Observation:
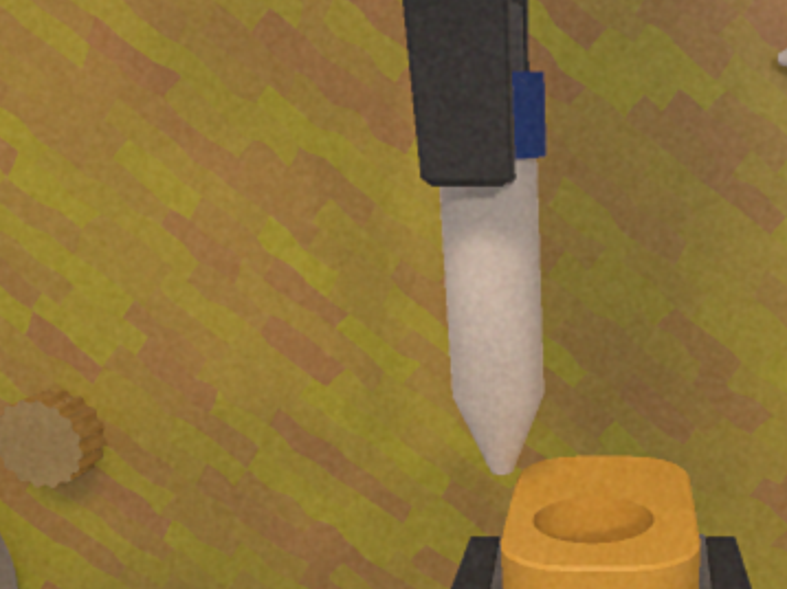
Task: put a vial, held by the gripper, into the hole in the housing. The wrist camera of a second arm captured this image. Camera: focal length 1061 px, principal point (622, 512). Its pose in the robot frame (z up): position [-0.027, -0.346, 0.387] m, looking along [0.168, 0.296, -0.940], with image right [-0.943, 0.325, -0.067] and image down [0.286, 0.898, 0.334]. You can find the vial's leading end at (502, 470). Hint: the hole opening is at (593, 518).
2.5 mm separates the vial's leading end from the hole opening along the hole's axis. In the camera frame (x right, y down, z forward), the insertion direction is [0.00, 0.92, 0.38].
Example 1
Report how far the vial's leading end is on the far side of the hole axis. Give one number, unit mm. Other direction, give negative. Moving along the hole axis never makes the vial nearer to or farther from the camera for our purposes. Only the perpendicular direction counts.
+13.3
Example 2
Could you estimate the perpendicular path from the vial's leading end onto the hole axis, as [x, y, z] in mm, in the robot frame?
[-13.5, 5.3, 11.4]
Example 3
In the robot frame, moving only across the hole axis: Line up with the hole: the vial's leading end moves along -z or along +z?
+z
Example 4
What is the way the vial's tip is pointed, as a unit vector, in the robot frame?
[0.33, 0.94, -0.05]
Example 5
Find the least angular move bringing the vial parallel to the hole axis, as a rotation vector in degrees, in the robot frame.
[0, 0, 0]
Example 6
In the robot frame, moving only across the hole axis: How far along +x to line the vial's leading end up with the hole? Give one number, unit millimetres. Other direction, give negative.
-13.5
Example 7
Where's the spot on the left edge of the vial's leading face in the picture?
(491, 470)
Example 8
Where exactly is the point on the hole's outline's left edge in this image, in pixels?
(532, 520)
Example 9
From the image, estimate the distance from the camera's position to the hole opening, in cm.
14.6 cm
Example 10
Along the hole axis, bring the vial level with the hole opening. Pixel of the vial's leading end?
(502, 486)
